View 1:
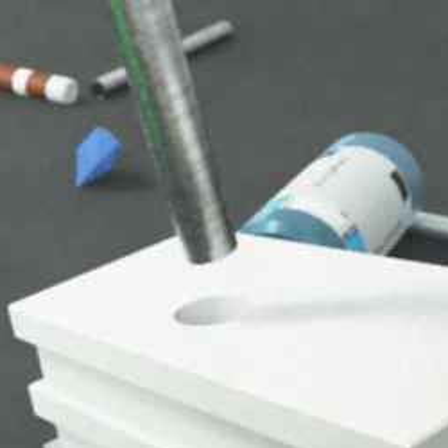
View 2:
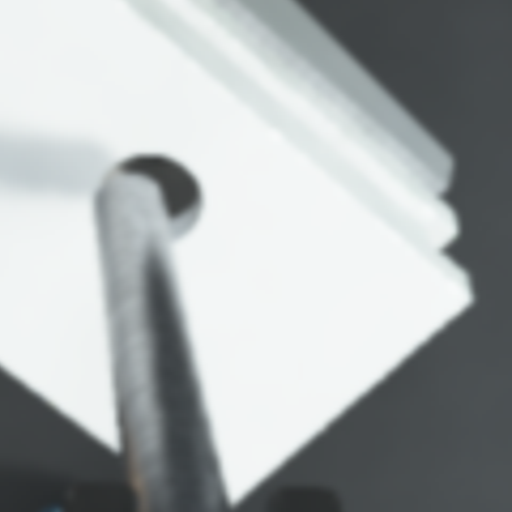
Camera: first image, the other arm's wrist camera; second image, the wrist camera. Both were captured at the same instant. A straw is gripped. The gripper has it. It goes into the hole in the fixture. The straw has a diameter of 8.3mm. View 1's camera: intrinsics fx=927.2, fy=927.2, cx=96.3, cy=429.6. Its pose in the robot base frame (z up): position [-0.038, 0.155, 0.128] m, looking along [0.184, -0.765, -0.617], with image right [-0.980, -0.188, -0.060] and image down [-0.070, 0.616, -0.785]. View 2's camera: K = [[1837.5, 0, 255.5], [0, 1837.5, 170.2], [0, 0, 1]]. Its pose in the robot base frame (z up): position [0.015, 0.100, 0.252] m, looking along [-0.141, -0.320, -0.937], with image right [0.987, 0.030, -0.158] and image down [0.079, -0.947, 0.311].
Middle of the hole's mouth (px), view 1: (212, 310)
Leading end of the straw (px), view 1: (211, 251)
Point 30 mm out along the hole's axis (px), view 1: (183, 119)
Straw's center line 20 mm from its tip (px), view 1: (173, 123)
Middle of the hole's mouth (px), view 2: (150, 200)
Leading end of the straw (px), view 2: (128, 208)
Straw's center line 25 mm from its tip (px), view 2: (143, 297)
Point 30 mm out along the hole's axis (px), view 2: (138, 337)
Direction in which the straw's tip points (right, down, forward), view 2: [-0.13, -0.34, 0.93]
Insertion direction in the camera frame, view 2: [-0.01, -0.46, 0.89]
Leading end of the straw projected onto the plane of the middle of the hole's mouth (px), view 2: (133, 162)
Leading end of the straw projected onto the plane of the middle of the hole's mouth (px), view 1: (221, 321)
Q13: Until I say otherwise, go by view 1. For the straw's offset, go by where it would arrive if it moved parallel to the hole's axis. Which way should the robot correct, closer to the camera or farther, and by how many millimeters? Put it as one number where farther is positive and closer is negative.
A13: +5.4 mm
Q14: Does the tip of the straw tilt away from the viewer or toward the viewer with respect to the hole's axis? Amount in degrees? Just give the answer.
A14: 7° away
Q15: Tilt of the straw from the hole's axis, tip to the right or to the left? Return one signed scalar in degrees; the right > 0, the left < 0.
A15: 8
